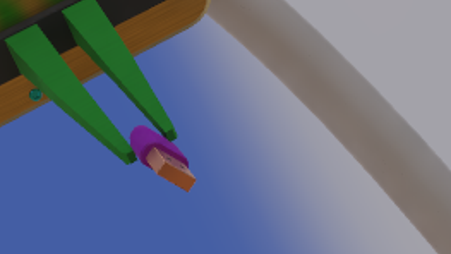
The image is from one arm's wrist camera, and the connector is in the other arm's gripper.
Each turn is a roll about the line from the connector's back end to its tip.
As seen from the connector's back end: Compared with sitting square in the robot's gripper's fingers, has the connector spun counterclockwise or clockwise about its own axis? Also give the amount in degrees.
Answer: clockwise, 31°
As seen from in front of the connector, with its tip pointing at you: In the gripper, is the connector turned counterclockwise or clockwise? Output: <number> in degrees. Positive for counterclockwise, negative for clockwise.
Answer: +31
